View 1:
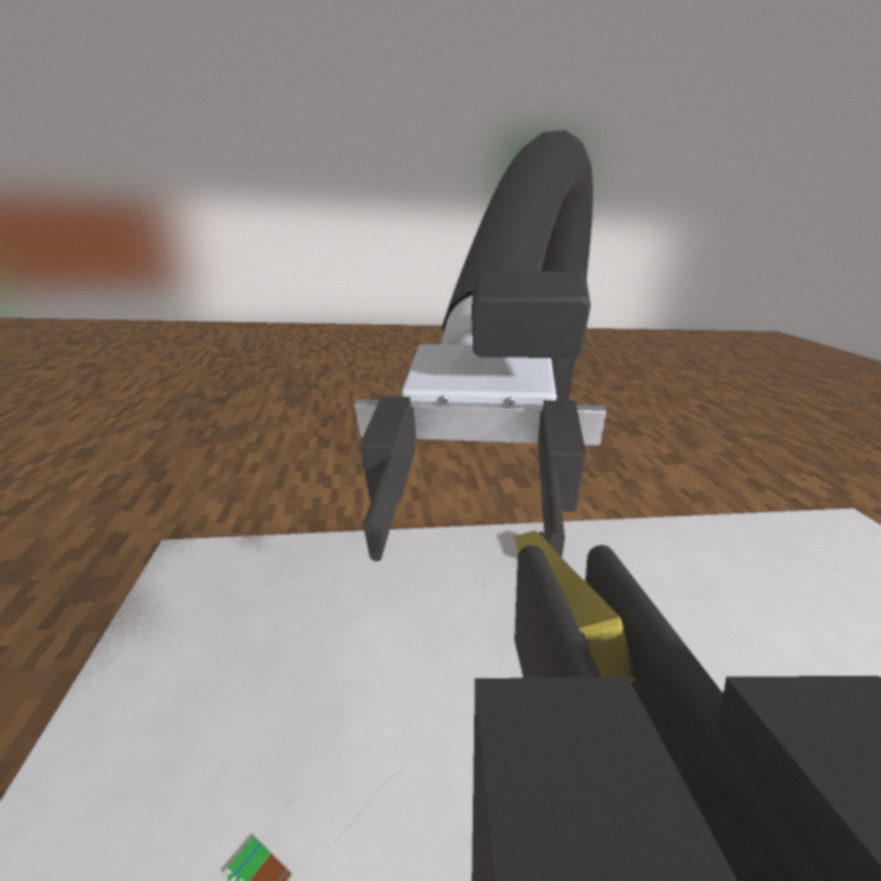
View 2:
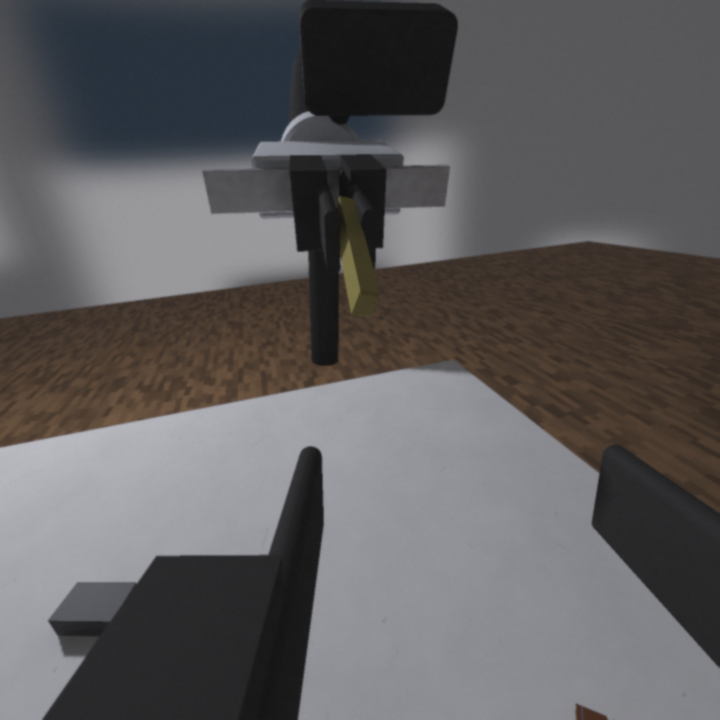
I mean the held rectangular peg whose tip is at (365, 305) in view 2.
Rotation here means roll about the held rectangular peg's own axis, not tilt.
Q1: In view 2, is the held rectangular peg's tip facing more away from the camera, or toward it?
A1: toward
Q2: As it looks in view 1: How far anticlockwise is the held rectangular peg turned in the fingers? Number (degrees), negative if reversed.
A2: 15
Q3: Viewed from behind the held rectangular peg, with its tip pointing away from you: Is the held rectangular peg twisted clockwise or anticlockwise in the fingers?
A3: anticlockwise
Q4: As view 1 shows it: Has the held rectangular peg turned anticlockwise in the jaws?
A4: yes
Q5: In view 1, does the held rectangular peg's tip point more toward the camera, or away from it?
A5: away
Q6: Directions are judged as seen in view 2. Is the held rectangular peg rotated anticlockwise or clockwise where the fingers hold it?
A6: clockwise
